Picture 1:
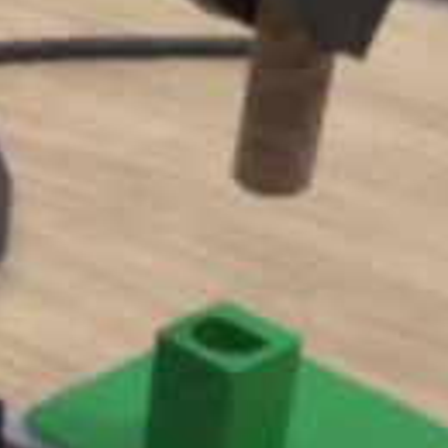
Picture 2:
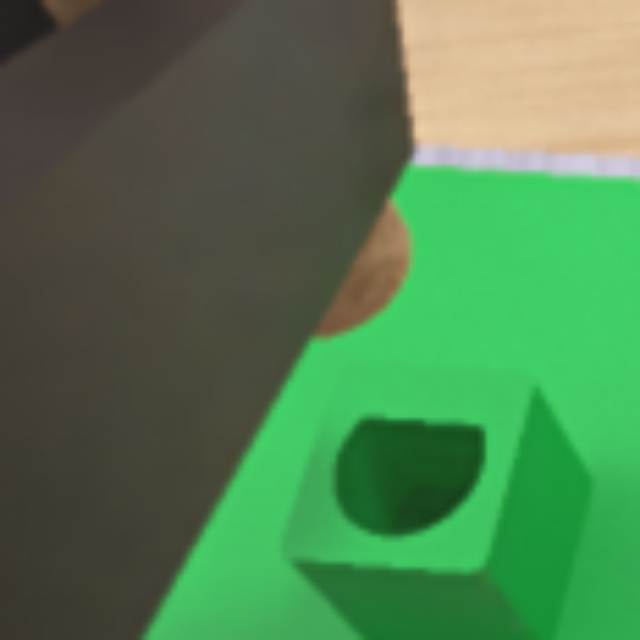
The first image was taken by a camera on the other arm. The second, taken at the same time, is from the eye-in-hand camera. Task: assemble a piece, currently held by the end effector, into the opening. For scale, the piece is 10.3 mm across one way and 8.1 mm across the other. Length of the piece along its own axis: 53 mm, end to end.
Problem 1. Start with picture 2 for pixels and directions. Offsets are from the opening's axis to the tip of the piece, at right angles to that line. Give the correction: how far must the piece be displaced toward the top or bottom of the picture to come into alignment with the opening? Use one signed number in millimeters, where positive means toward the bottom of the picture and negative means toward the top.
+5 mm
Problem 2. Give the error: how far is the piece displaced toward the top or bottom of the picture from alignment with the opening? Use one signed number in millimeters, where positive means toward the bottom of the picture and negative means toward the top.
-5 mm
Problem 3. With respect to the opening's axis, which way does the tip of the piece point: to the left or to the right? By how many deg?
0°
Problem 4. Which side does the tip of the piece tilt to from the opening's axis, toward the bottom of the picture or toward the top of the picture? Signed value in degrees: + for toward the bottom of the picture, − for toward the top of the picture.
3
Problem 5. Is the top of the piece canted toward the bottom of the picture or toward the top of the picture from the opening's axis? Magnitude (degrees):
3° up
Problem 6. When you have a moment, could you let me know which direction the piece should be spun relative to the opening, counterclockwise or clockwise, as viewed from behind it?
Clockwise
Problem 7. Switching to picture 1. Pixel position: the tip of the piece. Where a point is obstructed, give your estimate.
(270, 184)
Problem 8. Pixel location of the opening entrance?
(229, 335)
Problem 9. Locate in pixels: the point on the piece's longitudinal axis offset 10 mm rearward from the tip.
(283, 108)
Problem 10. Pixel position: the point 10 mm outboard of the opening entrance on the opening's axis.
(239, 266)
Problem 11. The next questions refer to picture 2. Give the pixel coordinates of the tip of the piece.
(333, 272)
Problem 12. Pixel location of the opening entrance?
(409, 462)
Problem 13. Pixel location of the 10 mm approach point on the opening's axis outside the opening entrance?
(366, 404)
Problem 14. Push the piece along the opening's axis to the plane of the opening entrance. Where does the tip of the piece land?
(421, 398)
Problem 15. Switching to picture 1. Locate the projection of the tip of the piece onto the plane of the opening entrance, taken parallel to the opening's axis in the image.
(249, 322)
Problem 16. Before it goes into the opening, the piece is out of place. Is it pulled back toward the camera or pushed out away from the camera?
Pushed out
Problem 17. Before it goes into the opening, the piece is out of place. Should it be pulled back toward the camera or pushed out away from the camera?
Pulled back
